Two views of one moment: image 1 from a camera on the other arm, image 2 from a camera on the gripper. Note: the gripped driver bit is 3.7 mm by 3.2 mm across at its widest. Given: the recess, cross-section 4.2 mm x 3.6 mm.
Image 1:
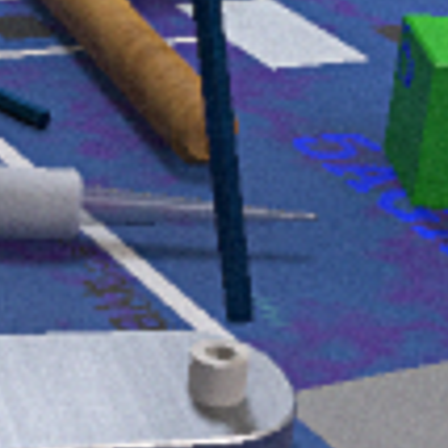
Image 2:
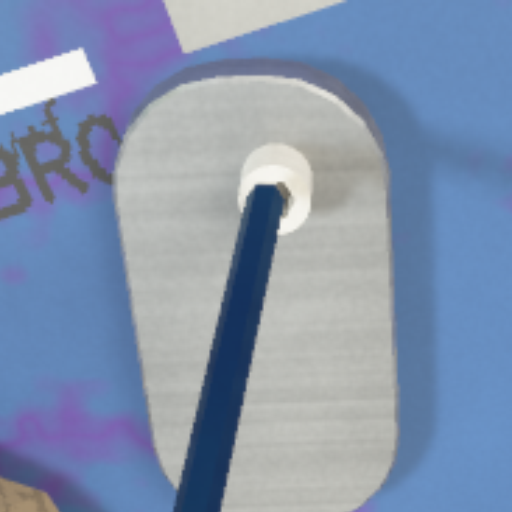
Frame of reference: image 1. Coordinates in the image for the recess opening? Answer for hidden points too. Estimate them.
x=220, y=352
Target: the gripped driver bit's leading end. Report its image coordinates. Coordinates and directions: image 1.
x=240, y=319
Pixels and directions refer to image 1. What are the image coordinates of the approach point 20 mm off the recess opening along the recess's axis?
x=239, y=199
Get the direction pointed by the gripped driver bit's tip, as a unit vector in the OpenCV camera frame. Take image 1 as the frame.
[0.07, 0.91, 0.41]
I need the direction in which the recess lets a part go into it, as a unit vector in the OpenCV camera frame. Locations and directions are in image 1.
[-0.13, 0.89, 0.43]
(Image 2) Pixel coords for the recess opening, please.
x=274, y=200
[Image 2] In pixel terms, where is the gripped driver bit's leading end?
x=266, y=197
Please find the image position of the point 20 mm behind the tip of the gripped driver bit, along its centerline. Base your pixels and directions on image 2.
x=236, y=332
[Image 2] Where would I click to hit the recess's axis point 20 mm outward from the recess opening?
x=263, y=294
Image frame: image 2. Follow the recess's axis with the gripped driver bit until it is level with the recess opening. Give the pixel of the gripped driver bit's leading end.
x=268, y=179
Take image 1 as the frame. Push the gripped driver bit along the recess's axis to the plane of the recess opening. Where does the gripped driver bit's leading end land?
x=236, y=350
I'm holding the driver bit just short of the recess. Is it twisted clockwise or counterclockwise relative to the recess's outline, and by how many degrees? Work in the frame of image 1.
Clockwise, 7 degrees.
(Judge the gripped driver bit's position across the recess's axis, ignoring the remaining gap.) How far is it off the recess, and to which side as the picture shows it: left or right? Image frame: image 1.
1.9 mm to the right
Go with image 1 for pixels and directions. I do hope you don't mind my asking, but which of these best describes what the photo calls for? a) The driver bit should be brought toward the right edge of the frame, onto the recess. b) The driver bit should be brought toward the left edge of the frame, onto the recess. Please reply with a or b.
b
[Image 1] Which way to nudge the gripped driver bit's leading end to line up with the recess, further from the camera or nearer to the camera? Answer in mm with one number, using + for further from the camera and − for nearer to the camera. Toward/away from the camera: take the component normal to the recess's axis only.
-1.1
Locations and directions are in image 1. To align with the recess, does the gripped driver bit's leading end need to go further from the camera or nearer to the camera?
Nearer
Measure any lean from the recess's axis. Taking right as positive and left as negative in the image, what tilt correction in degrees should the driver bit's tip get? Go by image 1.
-12°
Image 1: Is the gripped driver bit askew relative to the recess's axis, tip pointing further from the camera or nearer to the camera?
Nearer
